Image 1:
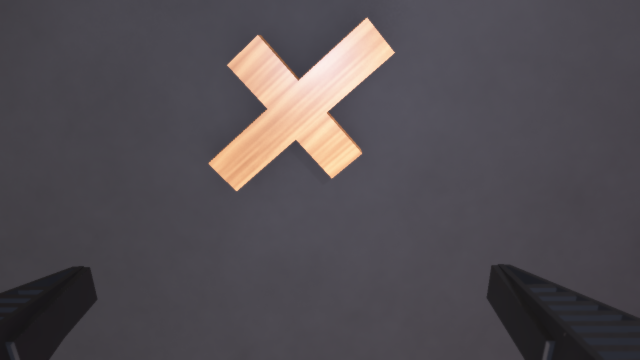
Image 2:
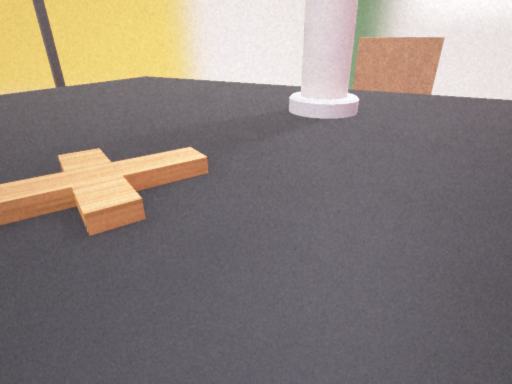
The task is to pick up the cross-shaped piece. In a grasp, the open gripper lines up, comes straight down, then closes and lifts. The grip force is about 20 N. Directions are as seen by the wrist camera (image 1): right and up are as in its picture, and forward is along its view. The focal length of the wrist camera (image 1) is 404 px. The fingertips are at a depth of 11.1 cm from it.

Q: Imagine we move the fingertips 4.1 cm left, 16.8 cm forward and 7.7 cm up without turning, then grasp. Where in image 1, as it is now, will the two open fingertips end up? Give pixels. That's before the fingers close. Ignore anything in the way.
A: [170, 109] and [327, 107]

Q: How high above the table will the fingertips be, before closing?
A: 0.2 cm

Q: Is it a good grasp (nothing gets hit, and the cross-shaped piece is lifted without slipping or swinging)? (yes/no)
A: no
